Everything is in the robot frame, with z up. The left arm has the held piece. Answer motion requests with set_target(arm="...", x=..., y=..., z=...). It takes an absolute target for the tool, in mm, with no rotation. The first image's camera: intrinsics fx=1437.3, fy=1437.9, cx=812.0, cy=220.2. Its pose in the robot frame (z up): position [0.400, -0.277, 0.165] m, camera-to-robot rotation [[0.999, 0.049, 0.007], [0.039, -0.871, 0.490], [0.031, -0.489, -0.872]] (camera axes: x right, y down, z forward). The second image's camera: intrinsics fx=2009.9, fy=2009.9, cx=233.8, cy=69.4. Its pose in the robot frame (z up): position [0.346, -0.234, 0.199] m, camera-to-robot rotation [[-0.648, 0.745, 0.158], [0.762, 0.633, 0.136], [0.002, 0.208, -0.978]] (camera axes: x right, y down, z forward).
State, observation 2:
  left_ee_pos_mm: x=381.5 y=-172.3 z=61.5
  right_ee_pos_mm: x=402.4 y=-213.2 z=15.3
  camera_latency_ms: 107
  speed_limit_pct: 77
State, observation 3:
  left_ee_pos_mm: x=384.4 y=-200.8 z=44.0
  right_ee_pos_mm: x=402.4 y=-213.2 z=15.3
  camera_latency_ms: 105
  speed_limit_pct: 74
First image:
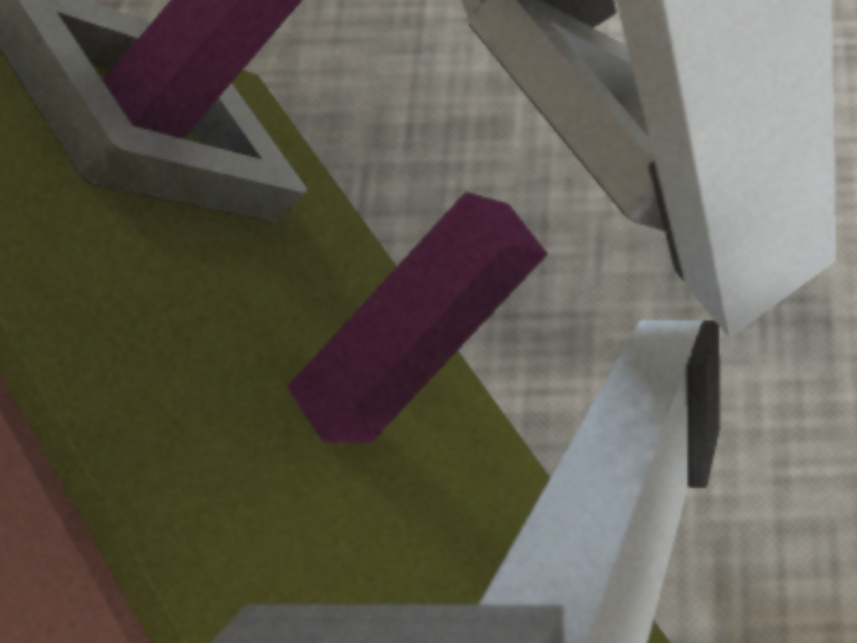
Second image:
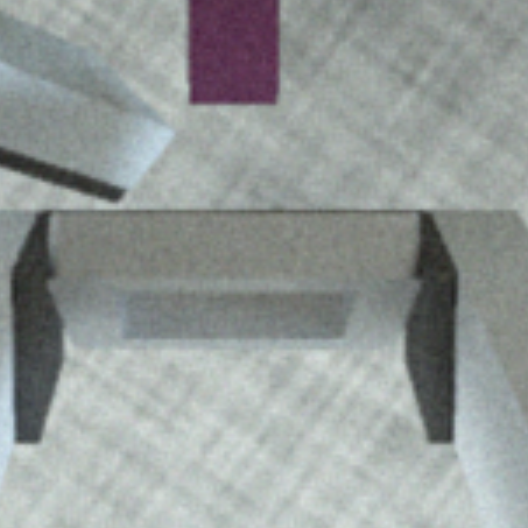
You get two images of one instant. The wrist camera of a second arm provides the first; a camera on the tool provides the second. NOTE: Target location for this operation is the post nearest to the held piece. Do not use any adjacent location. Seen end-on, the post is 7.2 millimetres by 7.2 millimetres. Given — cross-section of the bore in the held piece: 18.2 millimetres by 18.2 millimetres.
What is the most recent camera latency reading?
105 ms
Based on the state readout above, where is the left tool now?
x=384.4 y=-200.8 z=44.0
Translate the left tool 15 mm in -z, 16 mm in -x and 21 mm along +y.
set_target(arm="left", x=368.4, y=-179.8, z=29.0)
